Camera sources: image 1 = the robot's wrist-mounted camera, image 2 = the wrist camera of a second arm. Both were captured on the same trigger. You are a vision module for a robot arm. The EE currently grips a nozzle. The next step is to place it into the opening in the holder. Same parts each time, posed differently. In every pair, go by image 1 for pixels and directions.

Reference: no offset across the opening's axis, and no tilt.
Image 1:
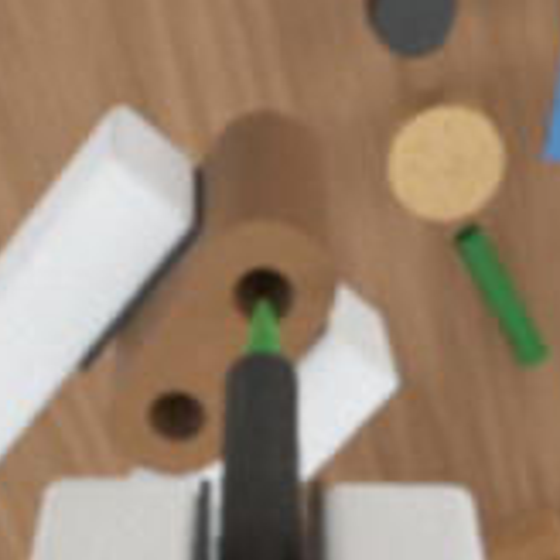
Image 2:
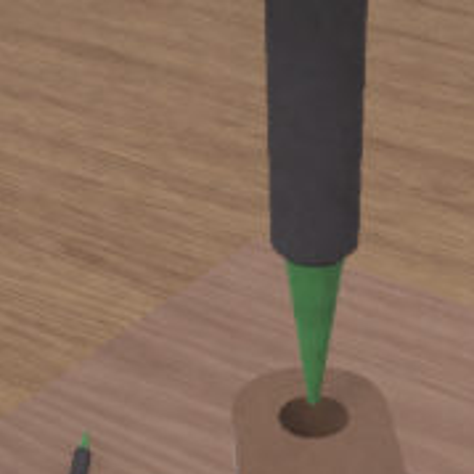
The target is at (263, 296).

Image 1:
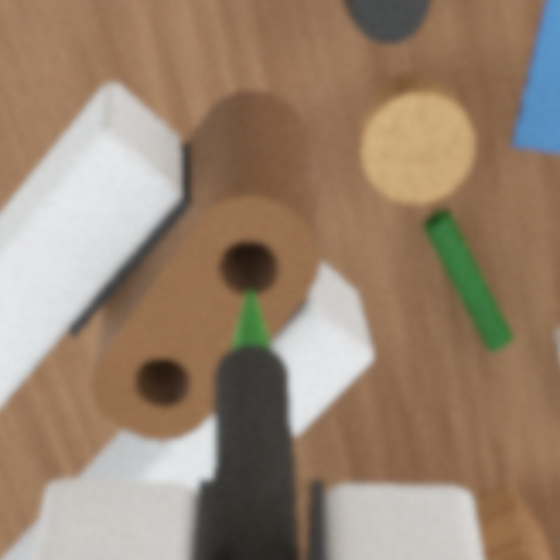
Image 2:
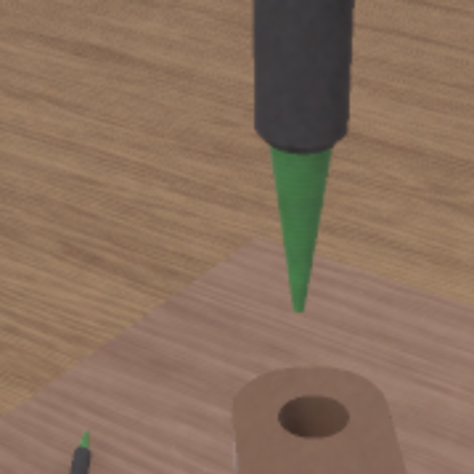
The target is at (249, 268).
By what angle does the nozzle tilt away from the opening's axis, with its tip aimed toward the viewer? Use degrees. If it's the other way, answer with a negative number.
1
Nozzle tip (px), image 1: (250, 294)
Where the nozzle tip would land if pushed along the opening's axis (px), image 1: (250, 249)
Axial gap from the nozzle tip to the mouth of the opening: 11.3 mm

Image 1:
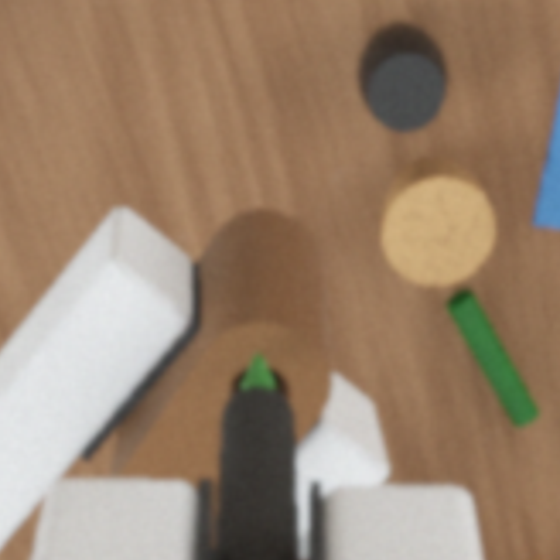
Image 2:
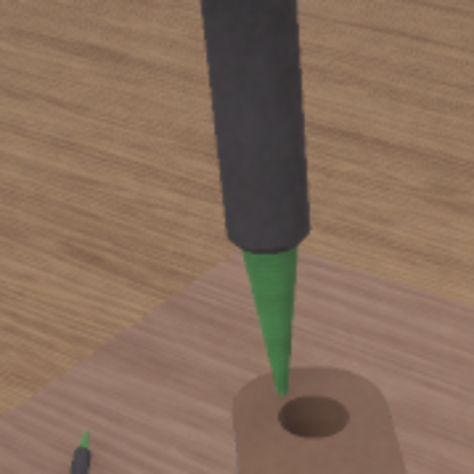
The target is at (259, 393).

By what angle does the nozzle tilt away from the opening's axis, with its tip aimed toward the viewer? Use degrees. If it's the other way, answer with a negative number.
-6
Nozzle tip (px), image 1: (258, 357)
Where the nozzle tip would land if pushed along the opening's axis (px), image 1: (258, 356)
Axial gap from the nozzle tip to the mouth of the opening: 0.2 mm

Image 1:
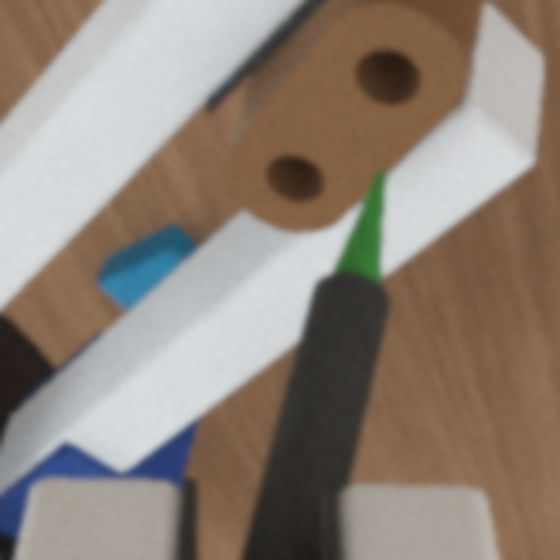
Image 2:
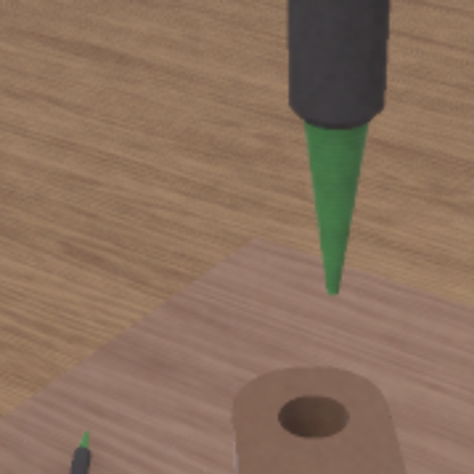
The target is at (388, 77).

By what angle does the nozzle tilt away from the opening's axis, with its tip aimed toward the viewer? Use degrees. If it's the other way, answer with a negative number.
0
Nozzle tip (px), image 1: (381, 174)
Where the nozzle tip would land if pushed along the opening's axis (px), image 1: (404, 84)
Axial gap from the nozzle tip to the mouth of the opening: 13.9 mm

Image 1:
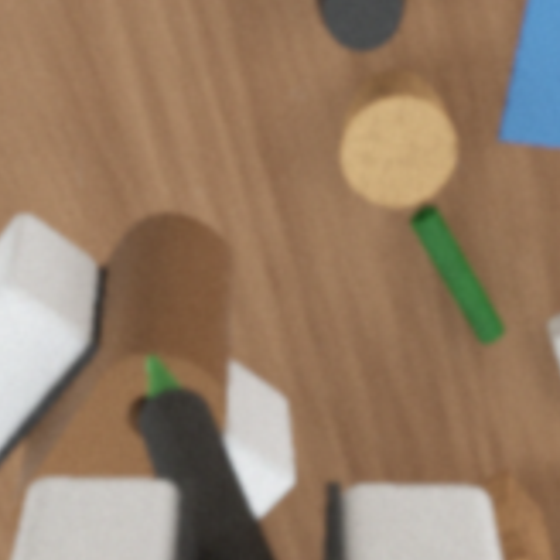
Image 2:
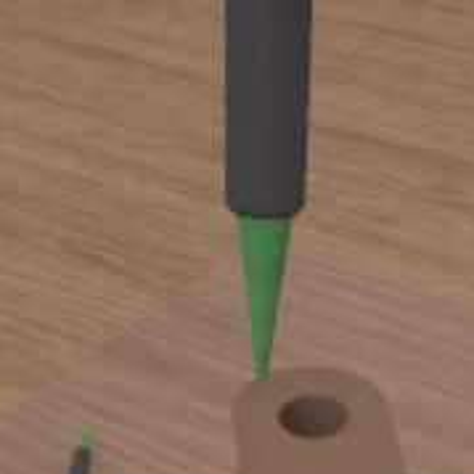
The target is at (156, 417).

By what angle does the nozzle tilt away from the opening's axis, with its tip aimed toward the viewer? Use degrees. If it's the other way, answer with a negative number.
-13
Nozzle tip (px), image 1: (152, 358)
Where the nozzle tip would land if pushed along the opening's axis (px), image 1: (152, 357)
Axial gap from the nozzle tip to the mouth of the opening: 0.3 mm

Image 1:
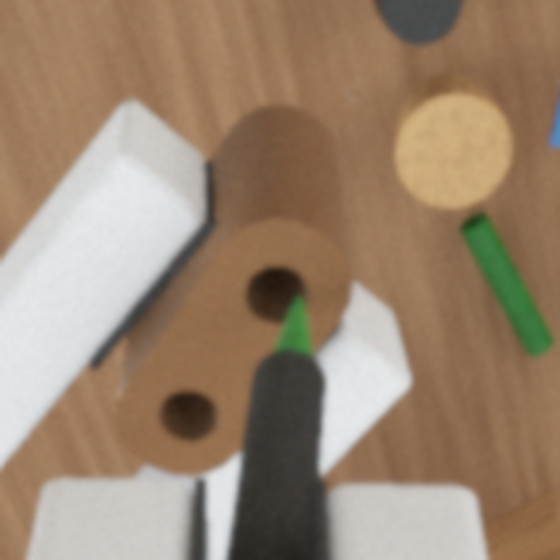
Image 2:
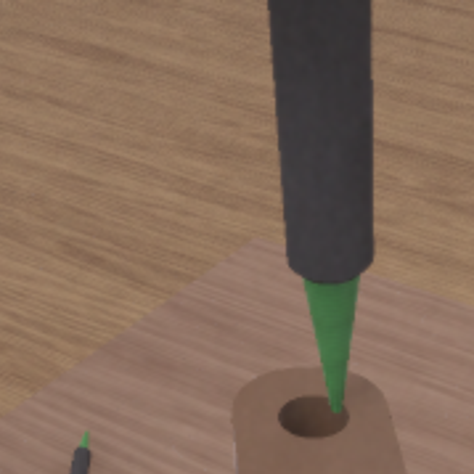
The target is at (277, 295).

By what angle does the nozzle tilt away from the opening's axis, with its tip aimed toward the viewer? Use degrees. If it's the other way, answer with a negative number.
0
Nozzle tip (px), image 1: (299, 302)
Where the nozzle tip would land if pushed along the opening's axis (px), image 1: (299, 301)
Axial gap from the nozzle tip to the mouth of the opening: 0.2 mm
